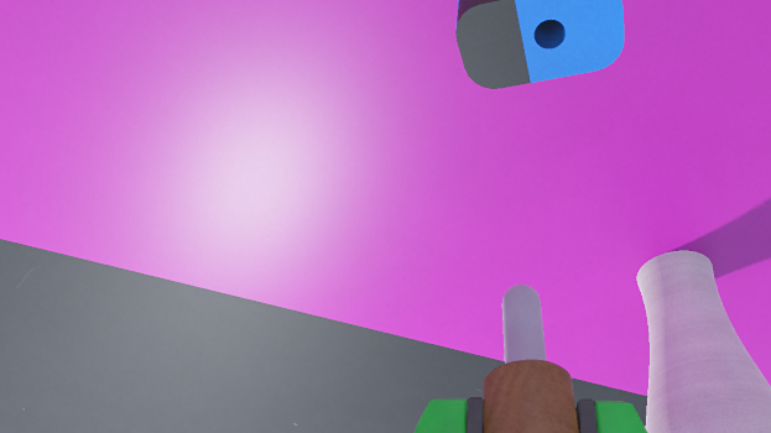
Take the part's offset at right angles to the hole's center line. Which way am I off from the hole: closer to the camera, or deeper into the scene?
Deeper into the scene.
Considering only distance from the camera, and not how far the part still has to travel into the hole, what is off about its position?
It is too far from the camera
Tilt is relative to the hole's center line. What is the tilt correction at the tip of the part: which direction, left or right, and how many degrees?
Right, 1.6°
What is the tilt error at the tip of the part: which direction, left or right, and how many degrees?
Left, 1.6°
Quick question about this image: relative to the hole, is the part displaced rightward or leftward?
It's displaced leftward.
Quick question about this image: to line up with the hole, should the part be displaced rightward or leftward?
It should be displaced rightward.
